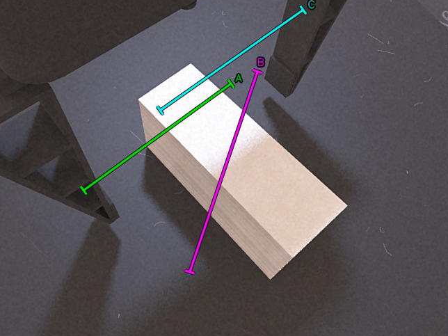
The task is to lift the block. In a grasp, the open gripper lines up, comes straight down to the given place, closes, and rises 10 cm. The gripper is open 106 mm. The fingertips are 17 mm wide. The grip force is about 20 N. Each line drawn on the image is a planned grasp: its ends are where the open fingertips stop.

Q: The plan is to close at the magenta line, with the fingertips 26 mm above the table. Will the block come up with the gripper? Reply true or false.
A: true
